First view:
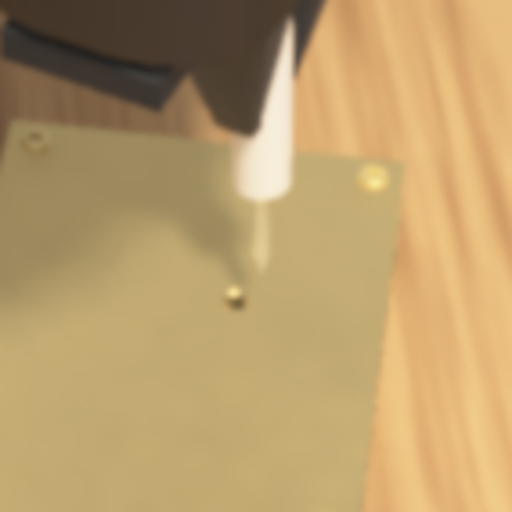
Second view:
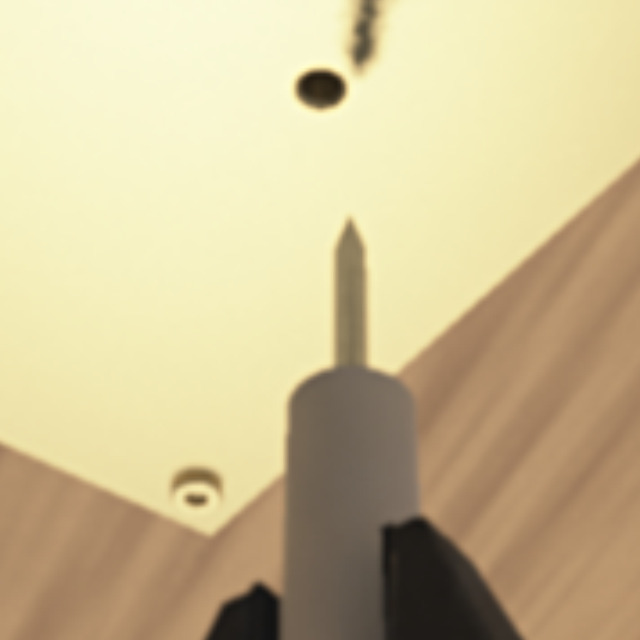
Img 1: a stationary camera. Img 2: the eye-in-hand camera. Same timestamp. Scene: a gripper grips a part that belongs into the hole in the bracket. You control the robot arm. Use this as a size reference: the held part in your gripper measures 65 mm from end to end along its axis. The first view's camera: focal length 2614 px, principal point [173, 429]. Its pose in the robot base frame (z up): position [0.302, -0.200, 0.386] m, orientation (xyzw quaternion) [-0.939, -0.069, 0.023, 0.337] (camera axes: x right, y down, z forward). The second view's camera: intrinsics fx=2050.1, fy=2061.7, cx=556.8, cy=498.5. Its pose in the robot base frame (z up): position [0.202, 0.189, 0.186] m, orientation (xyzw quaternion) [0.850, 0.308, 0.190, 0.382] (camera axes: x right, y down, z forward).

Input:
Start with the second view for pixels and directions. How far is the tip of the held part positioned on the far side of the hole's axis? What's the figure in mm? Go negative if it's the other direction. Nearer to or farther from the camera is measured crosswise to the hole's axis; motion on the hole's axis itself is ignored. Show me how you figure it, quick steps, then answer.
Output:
The second view: leading end at [350, 216], hole at [321, 89]
The first view: leading end at [261, 272], hole at [235, 300]
Let g be the gap along the axis, d the offset away from the second view's camera, and s the offset to the right in the second view
s ≈ 2.1 mm
In the second view it looks 10.1 mm out along the axis: 0.63 g + 0.78 d - 0.01 s = 10.1
In the first view it looks 4.9 mm out along the axis: 0.67 g - 0.62 d + 0.4 s = 4.9
Solving: g = 10.3 mm, d = 4.6 mm
Answer: 4.6
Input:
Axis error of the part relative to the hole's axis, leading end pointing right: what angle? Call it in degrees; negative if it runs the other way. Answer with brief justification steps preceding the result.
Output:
Leading end at [350, 216]
30 mm back along its center line: [352, 493]
If it were straight, that would be at [359, 501]
The difference has a component of 7.2 px left
At about 13.99 px/mm, that's 7.2 / 13.99 = 0.5 mm
Its tail end leans asin(0.5 / 30) = 1° that way, so its leading end points right
Answer: 1
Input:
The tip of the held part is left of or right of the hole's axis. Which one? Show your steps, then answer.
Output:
Leading end at [350, 216], hole at [321, 89]
Gap along the axis ≈ 10.4 mm
Pushed straight in, it lands at [347, 132]
Its miss has a component of 25.0 px right
Scale that way ≈ 12.02 px/mm
Offset = 25.0 / 12.02 = 2.1 mm
Answer: right
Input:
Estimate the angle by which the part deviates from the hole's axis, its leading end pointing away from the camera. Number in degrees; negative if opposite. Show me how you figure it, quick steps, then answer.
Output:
If it were straight, the part would be seen about 42° from end-on
It's seen about 41° from end-on
Its tail end leans 42 - 41 = 1° towards the camera, so its leading end points away from the camera
Answer: 1
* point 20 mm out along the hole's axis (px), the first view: [237, 219]
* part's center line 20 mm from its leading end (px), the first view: [261, 187]
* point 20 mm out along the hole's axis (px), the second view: [324, 257]
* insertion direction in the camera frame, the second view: [-0.09, -0.77, 0.64]
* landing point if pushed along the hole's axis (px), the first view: [259, 313]
